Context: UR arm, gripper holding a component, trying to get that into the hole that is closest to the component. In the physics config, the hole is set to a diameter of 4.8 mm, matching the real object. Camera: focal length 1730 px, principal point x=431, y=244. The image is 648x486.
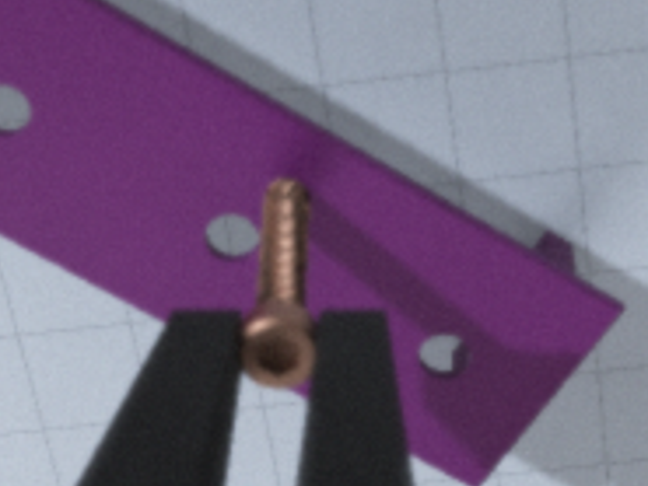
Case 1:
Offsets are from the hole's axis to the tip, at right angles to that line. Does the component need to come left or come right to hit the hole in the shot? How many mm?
Left, 4.0 mm

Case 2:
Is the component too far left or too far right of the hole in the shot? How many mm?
Right, 4.0 mm

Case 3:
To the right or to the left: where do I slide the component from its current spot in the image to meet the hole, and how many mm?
To the left, 4.0 mm

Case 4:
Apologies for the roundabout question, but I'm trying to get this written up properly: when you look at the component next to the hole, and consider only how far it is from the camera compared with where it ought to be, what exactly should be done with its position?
Move it farther from the camera

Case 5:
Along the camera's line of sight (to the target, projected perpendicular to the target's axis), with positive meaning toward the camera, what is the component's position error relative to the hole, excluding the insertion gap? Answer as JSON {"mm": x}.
{"mm": 5.2}

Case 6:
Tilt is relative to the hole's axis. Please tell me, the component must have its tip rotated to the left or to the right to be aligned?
To the right.
